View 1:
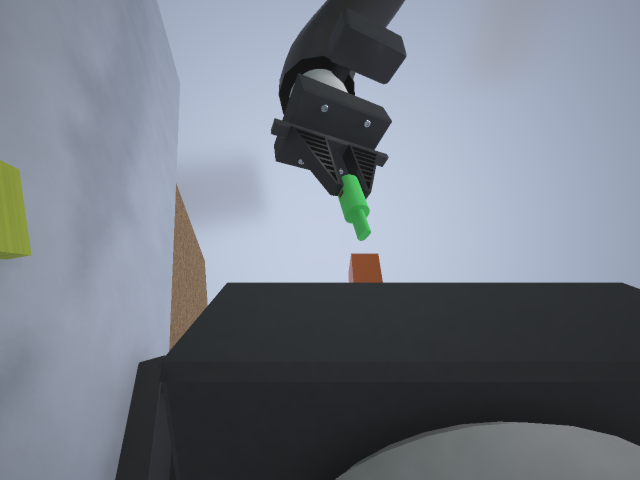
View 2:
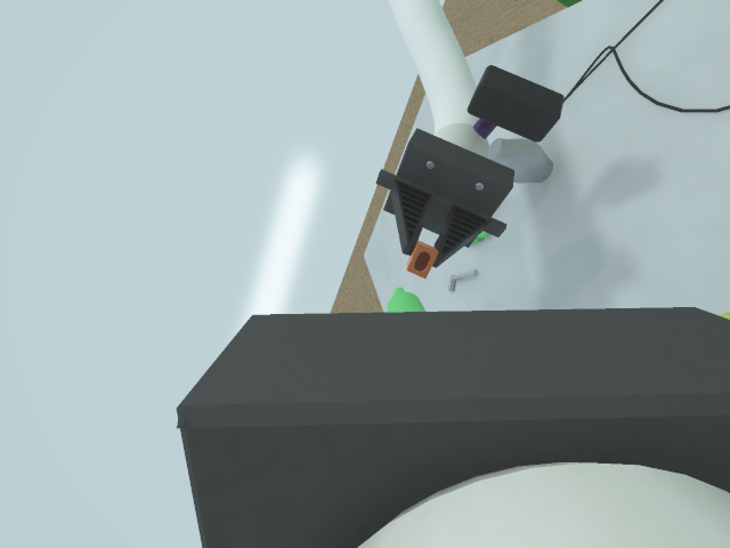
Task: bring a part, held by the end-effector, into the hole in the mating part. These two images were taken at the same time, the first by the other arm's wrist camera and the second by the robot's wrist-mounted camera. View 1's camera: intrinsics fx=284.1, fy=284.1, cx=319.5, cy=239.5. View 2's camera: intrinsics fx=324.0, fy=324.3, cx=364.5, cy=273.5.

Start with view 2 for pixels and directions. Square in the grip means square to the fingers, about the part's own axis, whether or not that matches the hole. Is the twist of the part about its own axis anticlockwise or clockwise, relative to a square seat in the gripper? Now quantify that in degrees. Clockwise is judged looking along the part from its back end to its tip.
Anticlockwise, 3°
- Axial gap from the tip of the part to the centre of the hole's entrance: 29 mm
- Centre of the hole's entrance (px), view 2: (422, 261)
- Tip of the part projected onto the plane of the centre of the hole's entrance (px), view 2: (400, 282)
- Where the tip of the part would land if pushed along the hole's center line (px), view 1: (370, 282)
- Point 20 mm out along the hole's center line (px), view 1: (358, 229)
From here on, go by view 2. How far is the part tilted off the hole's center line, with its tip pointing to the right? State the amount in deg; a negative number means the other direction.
-9
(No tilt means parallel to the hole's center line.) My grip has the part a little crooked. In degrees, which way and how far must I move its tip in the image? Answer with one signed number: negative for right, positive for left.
-9°
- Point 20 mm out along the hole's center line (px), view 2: (424, 268)
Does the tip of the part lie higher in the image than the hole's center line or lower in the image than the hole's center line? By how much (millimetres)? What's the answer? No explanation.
Lower, 12 mm
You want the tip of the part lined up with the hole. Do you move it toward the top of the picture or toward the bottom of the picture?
Up
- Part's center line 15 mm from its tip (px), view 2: (404, 308)
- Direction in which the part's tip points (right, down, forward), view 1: [0.17, 0.76, -0.62]
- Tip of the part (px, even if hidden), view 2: (399, 296)
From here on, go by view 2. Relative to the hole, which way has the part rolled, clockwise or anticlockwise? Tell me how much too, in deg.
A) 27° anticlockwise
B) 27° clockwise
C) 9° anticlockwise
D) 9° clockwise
A
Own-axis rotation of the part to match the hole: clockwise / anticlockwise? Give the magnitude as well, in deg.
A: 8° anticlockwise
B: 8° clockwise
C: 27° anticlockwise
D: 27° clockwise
D
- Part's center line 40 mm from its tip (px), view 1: (347, 187)
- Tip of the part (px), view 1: (364, 235)
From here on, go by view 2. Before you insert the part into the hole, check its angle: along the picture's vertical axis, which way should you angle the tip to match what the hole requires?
Down
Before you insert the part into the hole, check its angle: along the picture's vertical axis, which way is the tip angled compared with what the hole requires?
Up
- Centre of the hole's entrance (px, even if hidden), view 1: (362, 264)
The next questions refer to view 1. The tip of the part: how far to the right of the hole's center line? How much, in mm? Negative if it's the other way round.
3
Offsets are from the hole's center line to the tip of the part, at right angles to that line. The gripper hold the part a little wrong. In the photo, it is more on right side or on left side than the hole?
Right side
